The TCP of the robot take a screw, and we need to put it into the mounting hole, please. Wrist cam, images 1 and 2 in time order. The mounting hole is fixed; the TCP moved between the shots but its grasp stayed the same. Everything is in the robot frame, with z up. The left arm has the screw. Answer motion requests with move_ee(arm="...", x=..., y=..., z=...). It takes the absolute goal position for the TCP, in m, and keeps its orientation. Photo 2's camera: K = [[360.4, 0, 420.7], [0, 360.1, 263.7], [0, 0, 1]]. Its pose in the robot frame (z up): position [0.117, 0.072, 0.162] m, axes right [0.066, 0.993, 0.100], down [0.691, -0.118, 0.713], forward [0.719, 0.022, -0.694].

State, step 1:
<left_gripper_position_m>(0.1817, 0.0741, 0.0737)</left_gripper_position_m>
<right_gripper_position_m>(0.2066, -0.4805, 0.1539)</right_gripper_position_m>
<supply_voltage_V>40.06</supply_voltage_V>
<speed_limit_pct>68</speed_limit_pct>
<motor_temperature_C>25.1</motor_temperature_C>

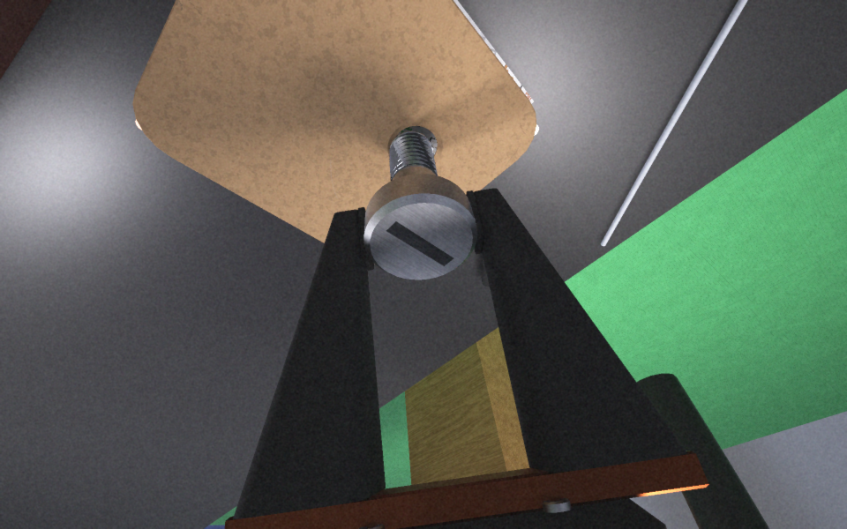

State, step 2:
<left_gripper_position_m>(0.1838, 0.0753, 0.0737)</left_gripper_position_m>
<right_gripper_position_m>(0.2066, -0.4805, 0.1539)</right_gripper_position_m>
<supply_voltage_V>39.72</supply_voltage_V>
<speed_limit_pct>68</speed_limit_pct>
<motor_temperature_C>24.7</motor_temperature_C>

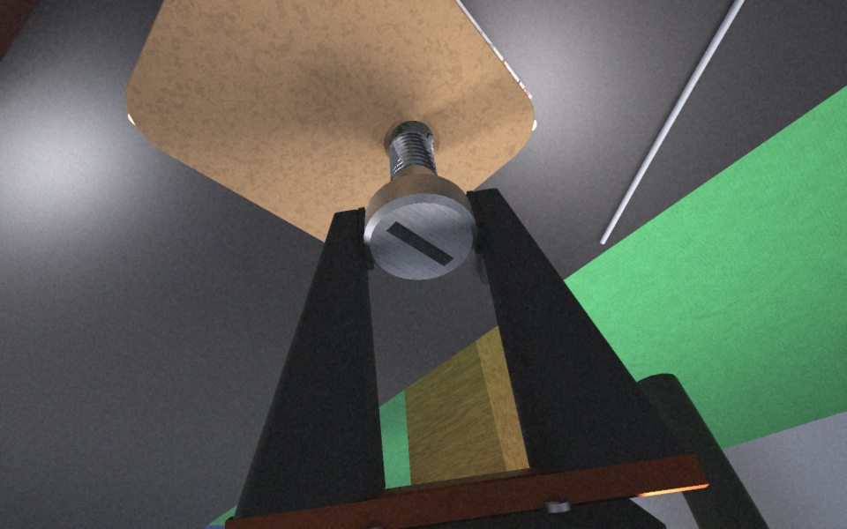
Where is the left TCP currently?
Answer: (0.1838, 0.0753, 0.0737)
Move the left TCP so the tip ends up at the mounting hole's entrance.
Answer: move_ee(arm="left", x=0.1840, y=0.0761, z=0.0683)
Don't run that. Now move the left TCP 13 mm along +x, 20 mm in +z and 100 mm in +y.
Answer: move_ee(arm="left", x=0.1968, y=0.1753, z=0.0937)
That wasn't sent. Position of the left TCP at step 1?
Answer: (0.1817, 0.0741, 0.0737)
